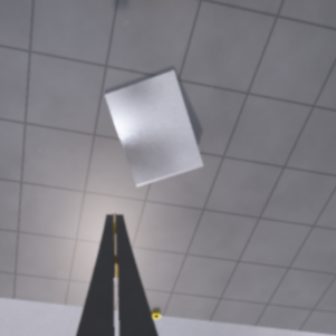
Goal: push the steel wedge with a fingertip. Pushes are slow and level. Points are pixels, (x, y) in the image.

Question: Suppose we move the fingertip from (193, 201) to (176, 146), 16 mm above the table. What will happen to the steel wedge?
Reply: It slides, and turns counterclockwise by about 15° (seen from above).
